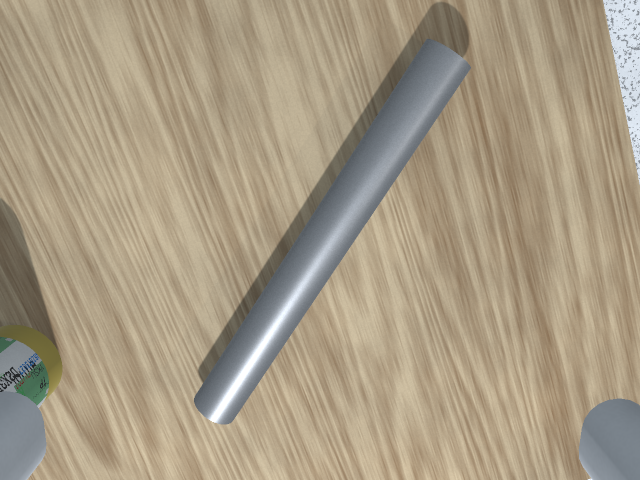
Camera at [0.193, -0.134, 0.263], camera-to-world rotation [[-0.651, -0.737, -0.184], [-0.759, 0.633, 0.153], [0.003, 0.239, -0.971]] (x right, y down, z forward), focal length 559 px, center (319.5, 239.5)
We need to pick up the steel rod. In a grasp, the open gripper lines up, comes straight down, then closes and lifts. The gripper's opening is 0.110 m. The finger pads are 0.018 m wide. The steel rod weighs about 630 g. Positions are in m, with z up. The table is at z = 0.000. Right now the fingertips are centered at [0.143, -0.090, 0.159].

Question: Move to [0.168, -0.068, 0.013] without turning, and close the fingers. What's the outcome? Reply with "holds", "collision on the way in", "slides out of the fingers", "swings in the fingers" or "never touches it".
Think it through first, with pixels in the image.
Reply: Open fingertips: [123, 239] and [363, 242]
Their height above the table: 0.013 m
Way in: clear.
The fingers overlap it by 0.009 m from their tips.
They meet a corner or a slope.
That's too steep for friction to hold.
Answer: slides out of the fingers
